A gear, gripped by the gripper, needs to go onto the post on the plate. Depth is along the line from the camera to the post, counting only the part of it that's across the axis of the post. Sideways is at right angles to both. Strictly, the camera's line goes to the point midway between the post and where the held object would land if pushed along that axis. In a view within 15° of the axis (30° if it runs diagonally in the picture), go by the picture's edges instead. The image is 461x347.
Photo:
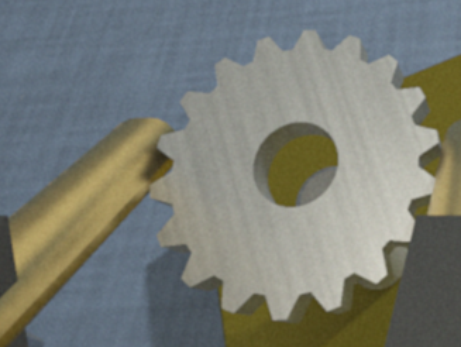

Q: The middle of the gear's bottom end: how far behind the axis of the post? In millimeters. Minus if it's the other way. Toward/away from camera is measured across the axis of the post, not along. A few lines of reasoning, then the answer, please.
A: Lower end at (308, 174), post at (326, 195)
Gap along the axis ≈ 5.4 mm
Pushed straight on, it lands at (319, 188)
Its miss has a component of 9.7 px away from the viewer
Scale that way ≈ 5.43 px/mm
Offset = 9.7 / 5.43 = 1.8 mm
Final answer: 1.8

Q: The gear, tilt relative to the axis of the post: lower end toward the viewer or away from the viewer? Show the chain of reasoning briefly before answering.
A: If it were straight, the gear would be seen about 33° from end-on
It's seen about 18° from end-on
Its rear end leans 33 - 18 = 15° toward the viewer, so its lower end points away from the viewer
Final answer: Away

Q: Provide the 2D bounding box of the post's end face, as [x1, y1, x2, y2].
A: [301, 170, 352, 220]

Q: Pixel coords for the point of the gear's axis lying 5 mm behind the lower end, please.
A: (300, 167)
